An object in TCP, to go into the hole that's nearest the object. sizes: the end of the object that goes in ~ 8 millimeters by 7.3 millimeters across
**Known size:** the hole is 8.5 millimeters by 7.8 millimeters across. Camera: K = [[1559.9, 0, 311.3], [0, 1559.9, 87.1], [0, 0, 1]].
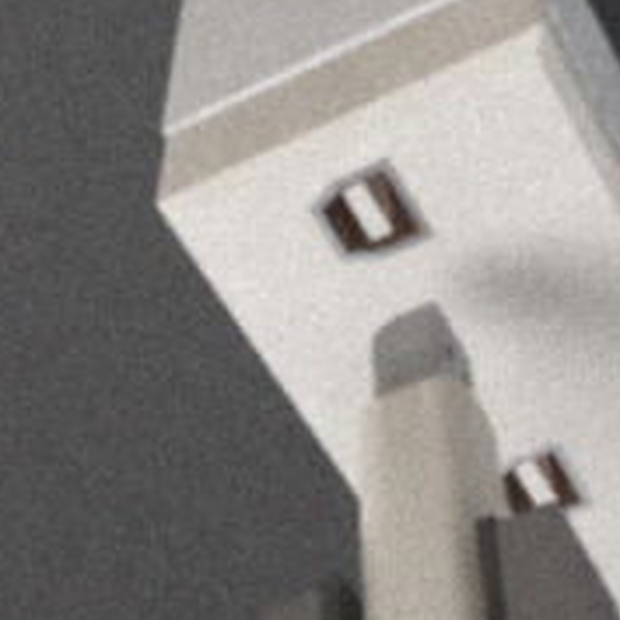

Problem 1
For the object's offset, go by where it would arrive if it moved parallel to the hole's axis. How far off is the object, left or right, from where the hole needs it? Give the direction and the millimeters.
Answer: 4 mm right
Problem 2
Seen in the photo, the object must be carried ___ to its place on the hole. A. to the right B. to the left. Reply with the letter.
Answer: B
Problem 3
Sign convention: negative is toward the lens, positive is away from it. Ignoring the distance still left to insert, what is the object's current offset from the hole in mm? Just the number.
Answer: 7
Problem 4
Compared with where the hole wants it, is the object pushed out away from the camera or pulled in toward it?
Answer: Pushed out
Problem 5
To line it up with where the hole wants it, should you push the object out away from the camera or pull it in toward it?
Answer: Pull in
